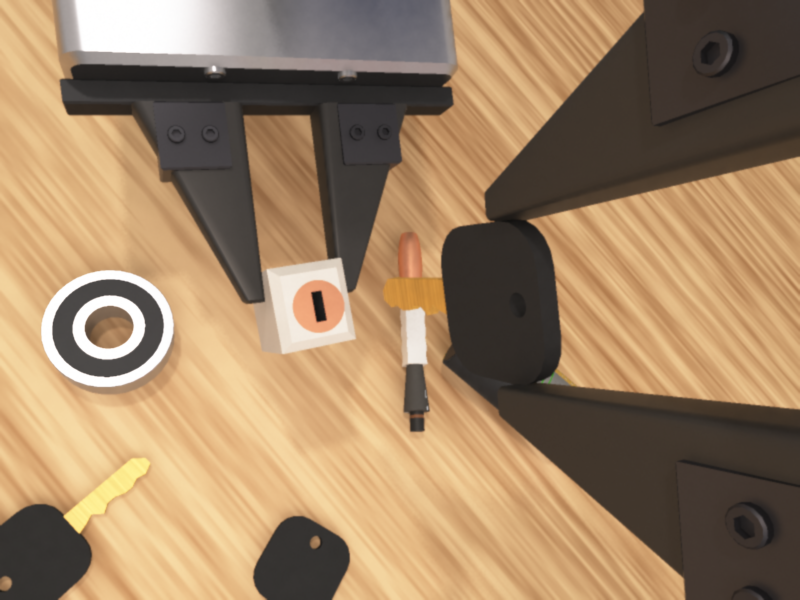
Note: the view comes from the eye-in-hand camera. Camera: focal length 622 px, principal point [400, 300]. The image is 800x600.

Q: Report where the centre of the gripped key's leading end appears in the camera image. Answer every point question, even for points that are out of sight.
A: [388, 294]
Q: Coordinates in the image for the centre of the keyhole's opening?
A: [318, 306]
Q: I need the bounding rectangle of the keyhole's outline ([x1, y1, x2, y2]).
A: [310, 290, 327, 322]
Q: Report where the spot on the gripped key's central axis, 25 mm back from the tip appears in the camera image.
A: [448, 298]
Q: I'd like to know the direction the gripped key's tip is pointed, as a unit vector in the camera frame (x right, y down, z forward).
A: [-0.47, -0.04, 0.88]
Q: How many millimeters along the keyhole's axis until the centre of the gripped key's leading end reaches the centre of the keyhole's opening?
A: Can't tell exactly from nearly end-on: probably 14 to 31 mm. A side view would help.
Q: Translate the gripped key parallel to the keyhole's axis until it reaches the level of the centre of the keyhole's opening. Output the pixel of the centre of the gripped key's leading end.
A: [357, 299]
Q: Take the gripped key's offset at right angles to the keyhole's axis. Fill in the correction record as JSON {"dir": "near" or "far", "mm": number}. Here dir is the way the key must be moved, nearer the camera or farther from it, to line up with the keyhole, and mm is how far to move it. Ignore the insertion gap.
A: {"dir": "near", "mm": 10}
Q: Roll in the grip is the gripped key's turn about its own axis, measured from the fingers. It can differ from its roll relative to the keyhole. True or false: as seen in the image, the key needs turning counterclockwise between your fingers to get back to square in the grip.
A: False
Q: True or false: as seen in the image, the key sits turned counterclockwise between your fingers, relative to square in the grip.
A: True
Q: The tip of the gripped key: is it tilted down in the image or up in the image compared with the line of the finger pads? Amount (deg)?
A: 5° up
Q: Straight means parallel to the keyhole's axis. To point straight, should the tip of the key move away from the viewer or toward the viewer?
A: away
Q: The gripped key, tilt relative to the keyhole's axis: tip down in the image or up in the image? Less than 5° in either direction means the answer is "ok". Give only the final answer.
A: Up
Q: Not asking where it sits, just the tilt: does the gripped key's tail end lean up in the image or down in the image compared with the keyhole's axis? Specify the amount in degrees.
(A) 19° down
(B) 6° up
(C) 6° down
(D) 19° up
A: C
